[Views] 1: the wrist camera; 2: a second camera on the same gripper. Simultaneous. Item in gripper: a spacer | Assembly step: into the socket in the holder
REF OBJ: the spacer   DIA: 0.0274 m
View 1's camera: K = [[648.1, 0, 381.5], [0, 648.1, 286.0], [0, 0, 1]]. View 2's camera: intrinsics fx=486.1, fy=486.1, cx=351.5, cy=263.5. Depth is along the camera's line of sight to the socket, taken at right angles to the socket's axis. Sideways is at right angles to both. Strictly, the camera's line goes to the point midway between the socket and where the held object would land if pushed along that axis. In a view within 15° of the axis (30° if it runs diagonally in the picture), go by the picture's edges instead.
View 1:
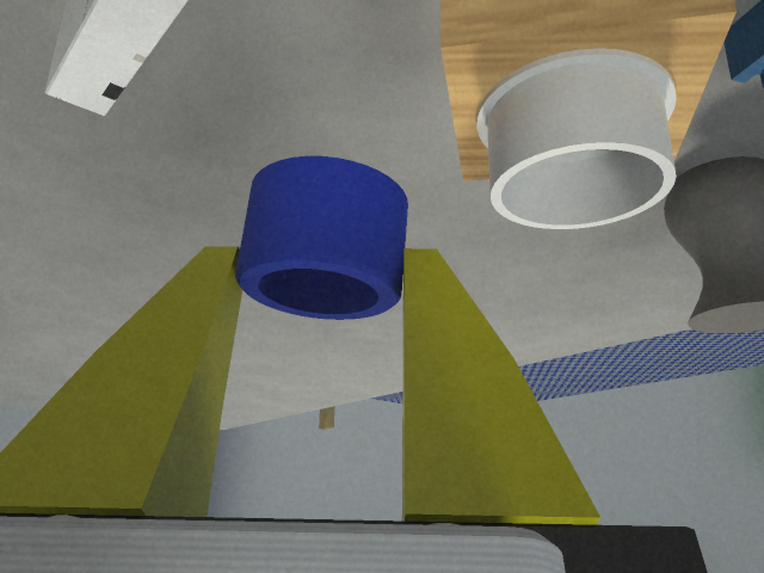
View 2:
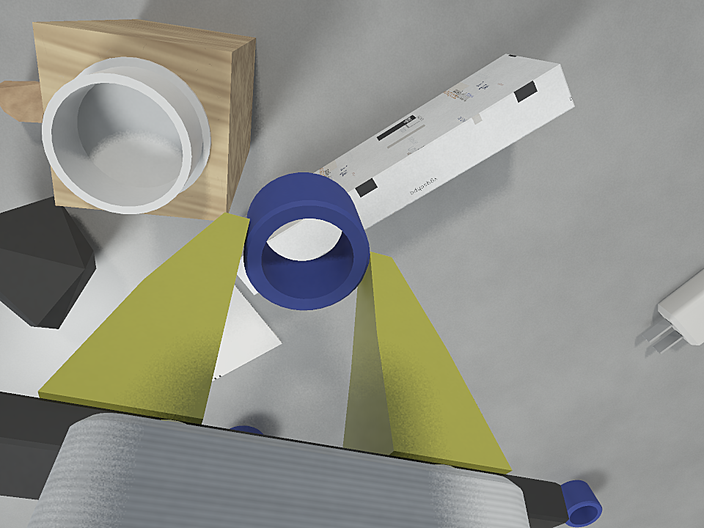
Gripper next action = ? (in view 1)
Tilt the spacer's back end 3° right and 2° away from the camera, pivoting on its leading end. Shift the spacer 44 mm right and 9 mm away from the camera. Then guide it straight in.
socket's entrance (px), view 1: [579, 191]
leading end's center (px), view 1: [330, 200]
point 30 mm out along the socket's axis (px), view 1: [595, 351]
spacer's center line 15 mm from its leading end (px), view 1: [320, 279]
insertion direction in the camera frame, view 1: [0.02, -0.94, 0.34]
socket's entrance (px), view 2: [118, 148]
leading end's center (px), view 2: [302, 225]
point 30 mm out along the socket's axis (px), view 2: [63, 190]
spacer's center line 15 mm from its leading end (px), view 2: [307, 255]
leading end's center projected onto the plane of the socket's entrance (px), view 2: [302, 218]
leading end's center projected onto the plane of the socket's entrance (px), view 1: [331, 176]
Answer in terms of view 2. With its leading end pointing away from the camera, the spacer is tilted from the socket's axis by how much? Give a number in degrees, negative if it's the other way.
-1
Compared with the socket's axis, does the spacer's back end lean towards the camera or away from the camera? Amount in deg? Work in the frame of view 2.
away, 1°
